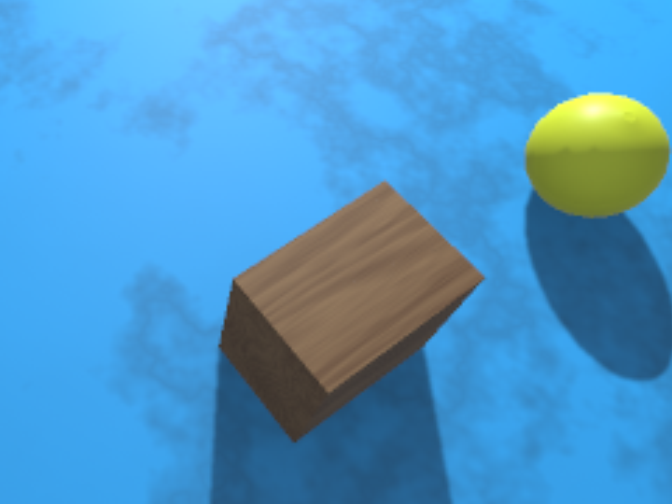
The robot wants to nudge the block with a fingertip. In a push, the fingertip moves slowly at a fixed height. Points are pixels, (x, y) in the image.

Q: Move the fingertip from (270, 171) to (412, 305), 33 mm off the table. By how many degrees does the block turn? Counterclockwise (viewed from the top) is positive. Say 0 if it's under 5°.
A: -59
